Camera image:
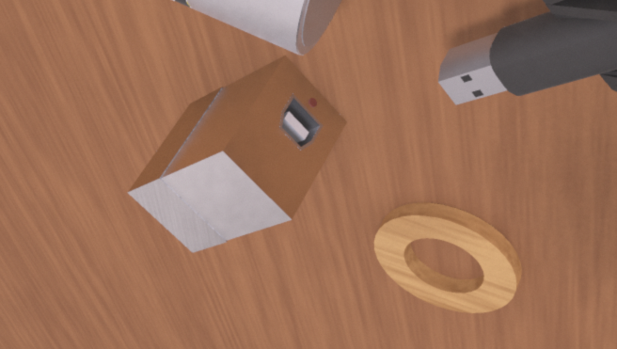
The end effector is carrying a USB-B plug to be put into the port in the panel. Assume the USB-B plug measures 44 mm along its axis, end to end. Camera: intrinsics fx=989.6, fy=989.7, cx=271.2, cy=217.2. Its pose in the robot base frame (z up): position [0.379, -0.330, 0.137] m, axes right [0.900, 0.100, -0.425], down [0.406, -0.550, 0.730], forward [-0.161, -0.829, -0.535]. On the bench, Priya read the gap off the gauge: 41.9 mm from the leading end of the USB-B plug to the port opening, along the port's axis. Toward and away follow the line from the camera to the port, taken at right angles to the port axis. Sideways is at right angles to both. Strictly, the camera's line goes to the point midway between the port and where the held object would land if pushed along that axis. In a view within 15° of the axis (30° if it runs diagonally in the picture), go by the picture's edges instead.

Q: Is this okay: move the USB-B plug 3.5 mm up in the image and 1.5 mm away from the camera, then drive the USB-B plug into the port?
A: No. Swing the USB-B plug's back end 4° up in the image, pivoting on its tip. Then make that move, and guide it straight in.

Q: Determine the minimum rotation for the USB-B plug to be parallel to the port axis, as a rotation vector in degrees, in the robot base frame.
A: [-1, 1, 4]

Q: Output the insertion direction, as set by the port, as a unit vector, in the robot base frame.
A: [-0.59, -0.81, 0.00]

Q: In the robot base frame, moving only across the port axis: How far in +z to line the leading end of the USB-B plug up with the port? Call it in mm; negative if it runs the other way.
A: -3.0

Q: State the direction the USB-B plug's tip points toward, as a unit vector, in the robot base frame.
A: [-0.64, -0.77, -0.03]
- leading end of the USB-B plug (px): (453, 79)
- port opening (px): (299, 124)
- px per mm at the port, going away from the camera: 3.5
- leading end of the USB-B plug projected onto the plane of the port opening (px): (300, 142)
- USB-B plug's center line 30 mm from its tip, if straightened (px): (602, 18)
